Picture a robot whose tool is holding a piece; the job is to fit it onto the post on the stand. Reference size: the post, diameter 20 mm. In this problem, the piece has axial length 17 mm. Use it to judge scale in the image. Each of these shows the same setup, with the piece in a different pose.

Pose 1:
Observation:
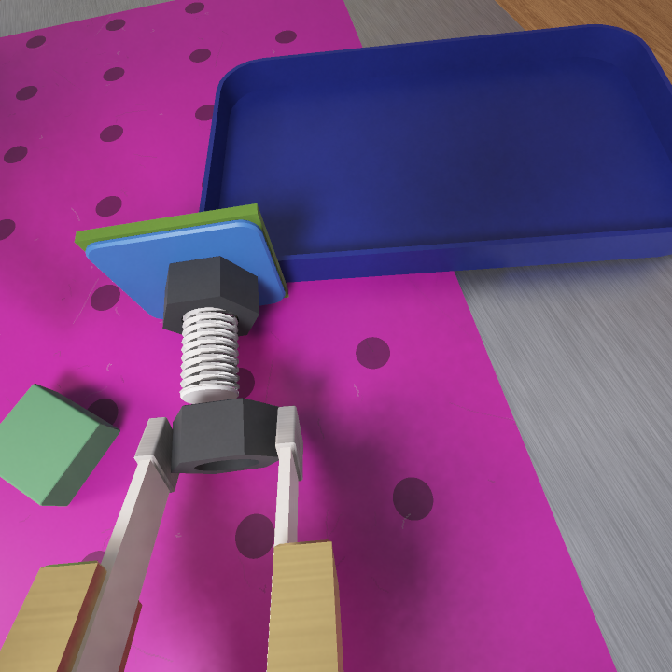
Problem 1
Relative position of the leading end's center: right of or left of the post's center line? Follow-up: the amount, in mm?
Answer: 5.5 mm right
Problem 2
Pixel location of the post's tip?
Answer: (210, 397)
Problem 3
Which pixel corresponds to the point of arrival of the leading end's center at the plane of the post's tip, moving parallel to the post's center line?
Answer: (226, 396)

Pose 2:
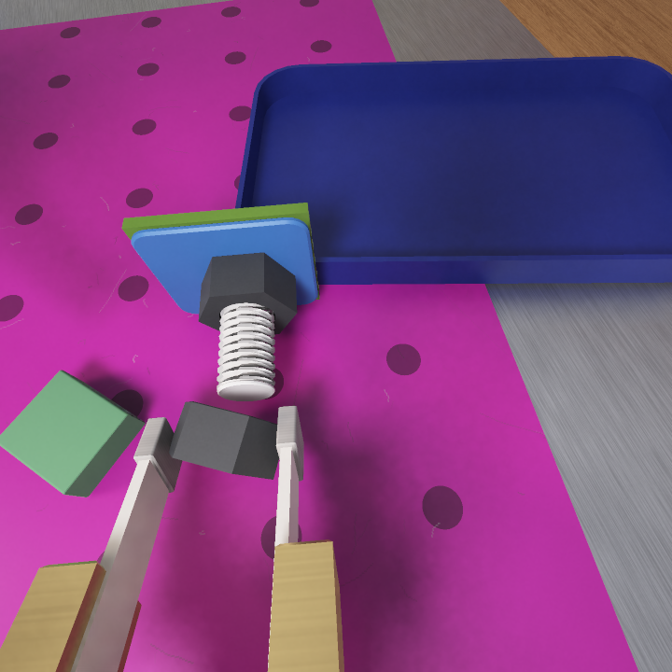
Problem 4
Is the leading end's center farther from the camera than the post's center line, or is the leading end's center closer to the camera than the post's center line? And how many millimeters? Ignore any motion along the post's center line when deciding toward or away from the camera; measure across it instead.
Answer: 3.5 mm farther
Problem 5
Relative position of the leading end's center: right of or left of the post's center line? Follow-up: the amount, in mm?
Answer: 3.3 mm left
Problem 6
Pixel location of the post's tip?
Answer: (246, 393)
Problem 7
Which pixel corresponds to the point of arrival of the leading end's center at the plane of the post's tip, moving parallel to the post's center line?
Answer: (236, 396)

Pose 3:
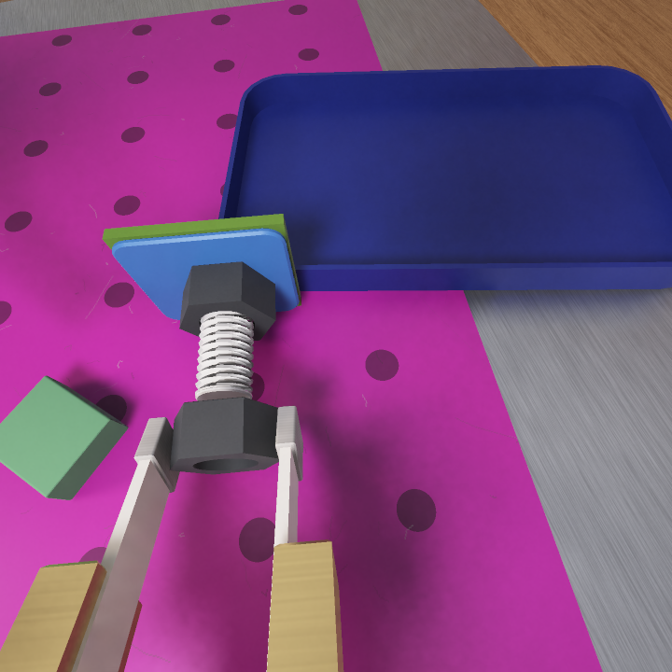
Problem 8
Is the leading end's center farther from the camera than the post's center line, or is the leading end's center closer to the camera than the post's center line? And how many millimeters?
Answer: 1.2 mm closer
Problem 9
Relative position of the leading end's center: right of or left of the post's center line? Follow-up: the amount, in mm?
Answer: 1.5 mm right
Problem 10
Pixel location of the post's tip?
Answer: (224, 399)
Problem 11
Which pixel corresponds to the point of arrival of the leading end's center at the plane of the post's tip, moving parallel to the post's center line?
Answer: (228, 398)

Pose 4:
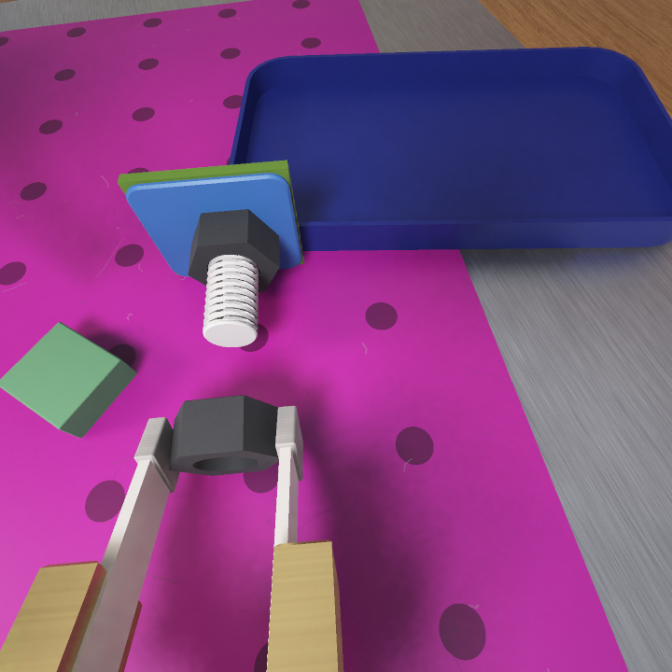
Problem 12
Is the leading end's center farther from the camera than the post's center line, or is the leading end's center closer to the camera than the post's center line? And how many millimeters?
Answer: 4.0 mm farther
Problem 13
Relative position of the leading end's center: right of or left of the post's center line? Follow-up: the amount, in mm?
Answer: 0.5 mm right
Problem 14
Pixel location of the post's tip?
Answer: (230, 336)
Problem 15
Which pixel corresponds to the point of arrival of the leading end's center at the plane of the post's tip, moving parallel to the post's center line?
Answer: (231, 341)

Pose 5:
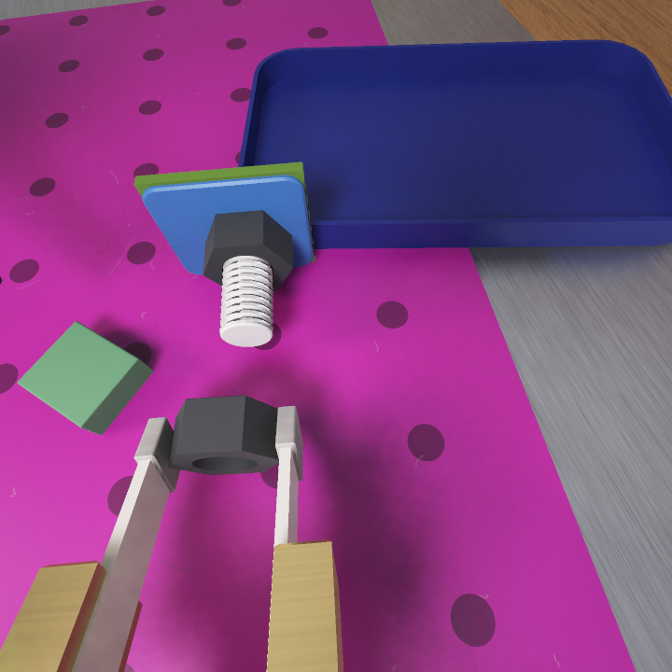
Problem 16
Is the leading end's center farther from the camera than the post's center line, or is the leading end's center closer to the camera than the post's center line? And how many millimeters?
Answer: 1.6 mm farther
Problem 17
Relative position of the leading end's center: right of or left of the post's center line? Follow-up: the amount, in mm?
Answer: 5.3 mm left
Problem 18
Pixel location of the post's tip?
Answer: (246, 336)
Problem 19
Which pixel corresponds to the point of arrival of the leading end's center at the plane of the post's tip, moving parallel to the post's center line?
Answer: (232, 338)

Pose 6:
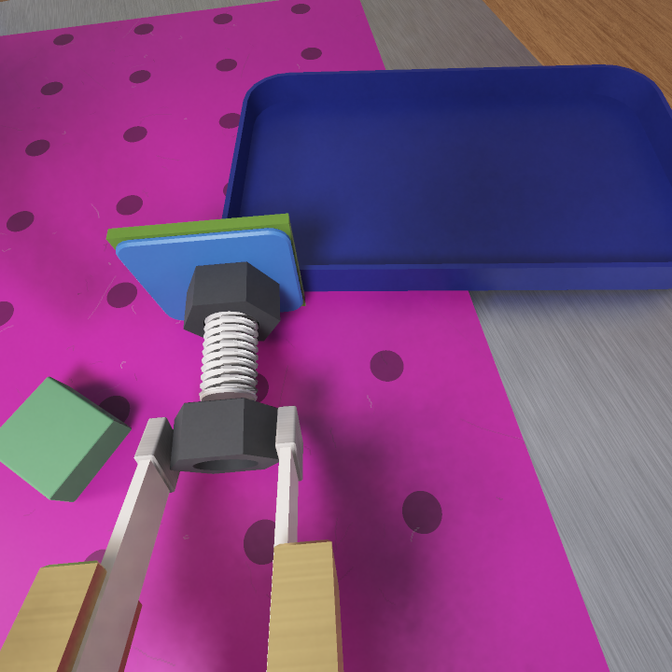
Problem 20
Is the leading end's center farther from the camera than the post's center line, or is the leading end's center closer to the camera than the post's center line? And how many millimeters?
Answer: 0.0 mm
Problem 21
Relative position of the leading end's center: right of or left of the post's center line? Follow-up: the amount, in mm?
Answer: 0.0 mm
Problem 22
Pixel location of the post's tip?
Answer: (228, 400)
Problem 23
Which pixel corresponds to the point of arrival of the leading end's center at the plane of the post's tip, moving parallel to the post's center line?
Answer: (228, 400)

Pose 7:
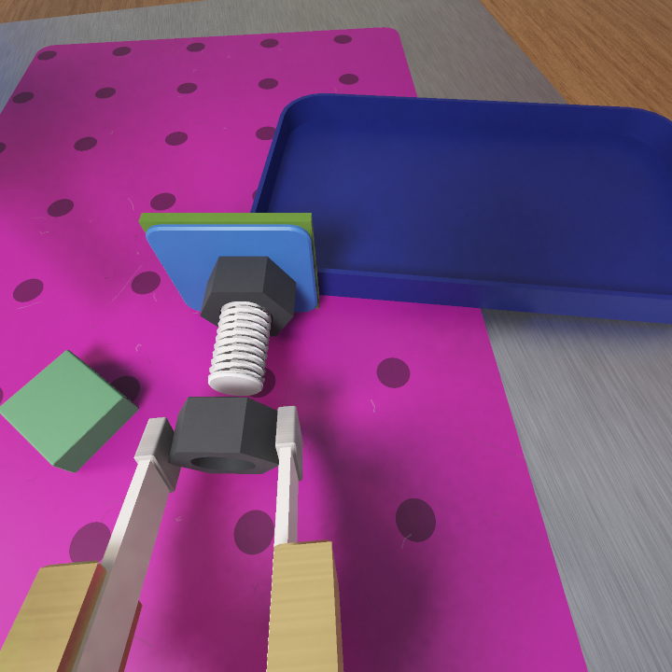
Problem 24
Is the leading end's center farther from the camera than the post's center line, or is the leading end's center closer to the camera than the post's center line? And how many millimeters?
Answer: 0.2 mm closer
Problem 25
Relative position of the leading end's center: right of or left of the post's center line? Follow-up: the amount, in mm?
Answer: 0.0 mm
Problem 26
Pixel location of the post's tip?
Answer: (235, 386)
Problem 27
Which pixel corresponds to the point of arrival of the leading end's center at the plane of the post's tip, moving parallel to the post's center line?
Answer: (235, 386)

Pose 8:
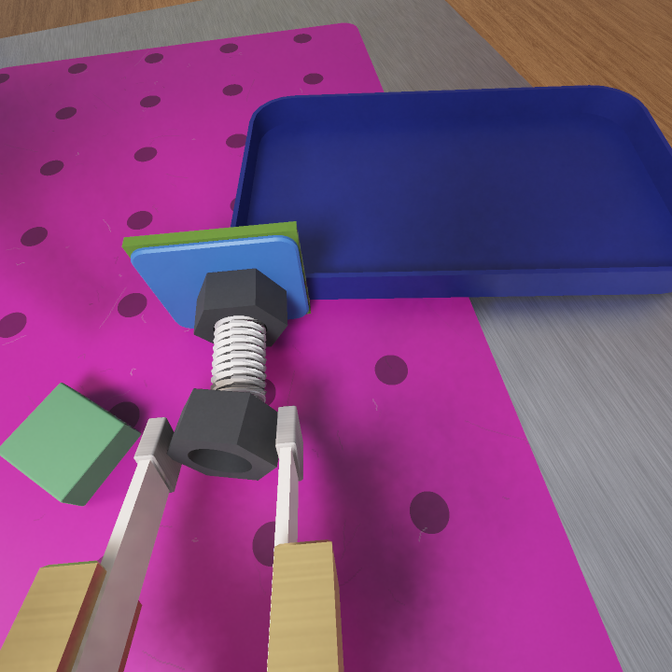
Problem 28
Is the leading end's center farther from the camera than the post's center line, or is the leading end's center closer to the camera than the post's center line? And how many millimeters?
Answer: 1.8 mm closer
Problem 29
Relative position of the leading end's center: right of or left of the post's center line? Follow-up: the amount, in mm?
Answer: 1.3 mm left
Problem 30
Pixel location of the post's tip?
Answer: (238, 402)
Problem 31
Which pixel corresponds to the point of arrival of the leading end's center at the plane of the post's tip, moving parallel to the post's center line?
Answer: (234, 400)
